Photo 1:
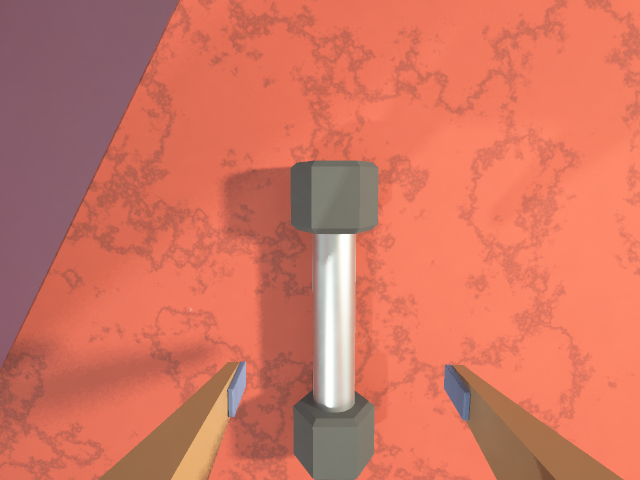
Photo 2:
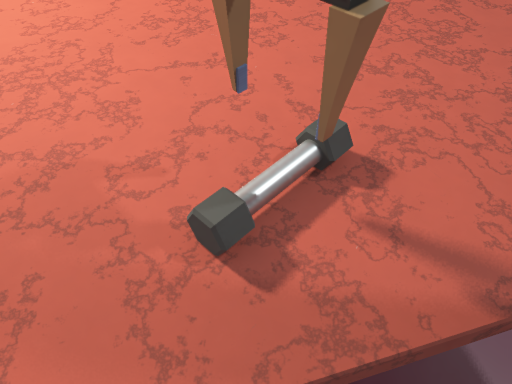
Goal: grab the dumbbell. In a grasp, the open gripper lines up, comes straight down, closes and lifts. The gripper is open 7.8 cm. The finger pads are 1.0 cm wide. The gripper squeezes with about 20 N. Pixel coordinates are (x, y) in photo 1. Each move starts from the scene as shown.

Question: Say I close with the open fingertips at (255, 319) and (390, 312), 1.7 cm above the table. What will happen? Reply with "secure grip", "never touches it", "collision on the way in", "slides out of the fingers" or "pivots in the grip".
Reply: secure grip

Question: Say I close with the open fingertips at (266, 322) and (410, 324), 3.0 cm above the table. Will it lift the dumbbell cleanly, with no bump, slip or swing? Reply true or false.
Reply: false

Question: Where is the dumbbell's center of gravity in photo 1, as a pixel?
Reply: (334, 318)

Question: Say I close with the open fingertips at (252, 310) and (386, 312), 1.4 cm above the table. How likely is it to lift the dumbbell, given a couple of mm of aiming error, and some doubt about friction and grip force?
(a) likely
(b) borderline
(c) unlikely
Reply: a

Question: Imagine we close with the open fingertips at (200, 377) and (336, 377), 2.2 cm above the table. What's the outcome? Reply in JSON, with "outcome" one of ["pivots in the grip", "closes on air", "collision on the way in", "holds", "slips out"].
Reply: {"outcome": "collision on the way in"}

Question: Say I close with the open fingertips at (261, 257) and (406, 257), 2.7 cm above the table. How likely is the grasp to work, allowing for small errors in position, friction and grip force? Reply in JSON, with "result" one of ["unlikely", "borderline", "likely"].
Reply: {"result": "unlikely"}

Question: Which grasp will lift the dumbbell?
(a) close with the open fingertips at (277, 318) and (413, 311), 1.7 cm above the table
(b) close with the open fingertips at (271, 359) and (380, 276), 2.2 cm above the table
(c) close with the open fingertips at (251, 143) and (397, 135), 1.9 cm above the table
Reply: (a)

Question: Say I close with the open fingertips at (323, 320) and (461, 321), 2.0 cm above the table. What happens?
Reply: A finger hits the dumbbell on the way in.

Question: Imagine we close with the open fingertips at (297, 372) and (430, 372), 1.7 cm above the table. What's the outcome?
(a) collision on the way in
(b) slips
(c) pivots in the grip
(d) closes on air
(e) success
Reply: c
